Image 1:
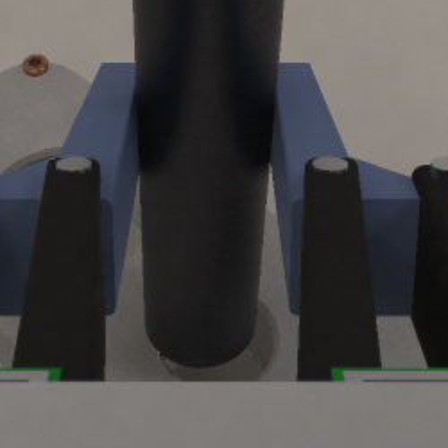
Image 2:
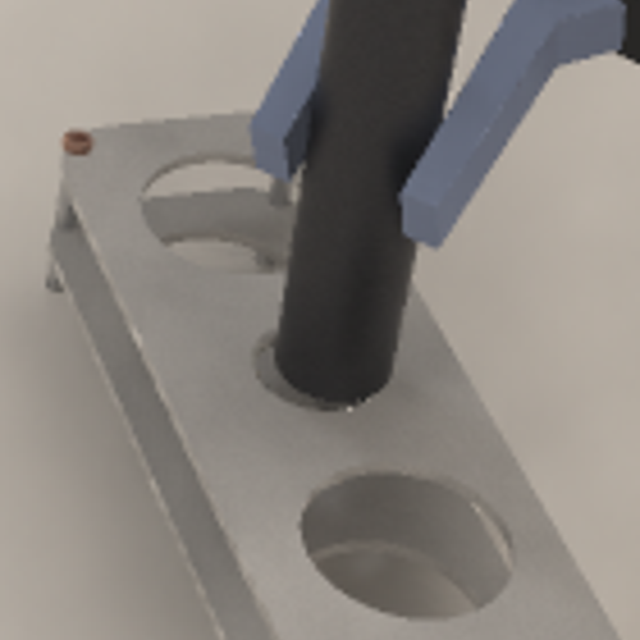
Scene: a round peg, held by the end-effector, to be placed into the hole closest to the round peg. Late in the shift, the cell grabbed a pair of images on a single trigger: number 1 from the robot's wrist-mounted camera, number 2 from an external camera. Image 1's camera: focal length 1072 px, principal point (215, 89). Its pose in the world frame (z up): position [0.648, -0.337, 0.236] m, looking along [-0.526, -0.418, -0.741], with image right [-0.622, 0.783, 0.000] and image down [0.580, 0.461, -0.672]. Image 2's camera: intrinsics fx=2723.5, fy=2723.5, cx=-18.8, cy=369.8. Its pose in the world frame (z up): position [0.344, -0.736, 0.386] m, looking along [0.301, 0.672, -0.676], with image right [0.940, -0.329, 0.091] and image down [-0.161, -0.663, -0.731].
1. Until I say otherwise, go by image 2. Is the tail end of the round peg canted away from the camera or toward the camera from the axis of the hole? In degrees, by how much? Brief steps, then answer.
Lower end at (333, 359)
50 mm back along its center line: (369, 160)
If it were straight, that would be at (384, 152)
The difference has a component of 10.3 px toward the camera
At about 3.4 px/mm, that's 10.3 / 3.4 = 3.0 mm
Its tail end leans asin(3.0 / 50) = 3° that way, so its lower end points away from the camera
Final answer: Toward, 3°

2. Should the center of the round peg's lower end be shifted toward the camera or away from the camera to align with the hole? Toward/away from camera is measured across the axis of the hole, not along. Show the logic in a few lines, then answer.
Image 2: lower end at (333, 359), hole at (316, 365)
Image 1: lower end at (200, 319), hole at (218, 337)
Let g be the gap along the axis, d the offset away from image 2's camera, and s the offset to the right in image 2
s ≈ 3.0 mm
In image 2 it looks 1.9 mm out along the axis: 0.75 g + 0.66 d = 1.9
In image 1 it looks 3.7 mm out along the axis: 0.49 g - 0.83 d - 0.27 s = 3.7
Solving: g = 4.8 mm, d = -2.6 mm
Final answer: Away

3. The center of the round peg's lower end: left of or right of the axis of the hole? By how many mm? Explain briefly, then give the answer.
Lower end at (333, 359), hole at (316, 365)
Gap along the axis ≈ 4.8 mm
Pushed straight in, it lands at (329, 377)
Its miss has a component of 15.6 px right
Scale that way ≈ 5.26 px/mm
Offset = 15.6 / 5.26 = 3.0 mm
Final answer: Right, 3.0 mm
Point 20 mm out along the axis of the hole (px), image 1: (218, 285)
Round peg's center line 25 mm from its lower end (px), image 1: (202, 242)
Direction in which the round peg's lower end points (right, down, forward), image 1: [-0.02, 0.72, 0.69]
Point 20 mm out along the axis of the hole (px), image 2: (334, 287)
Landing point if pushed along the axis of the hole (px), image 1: (200, 330)
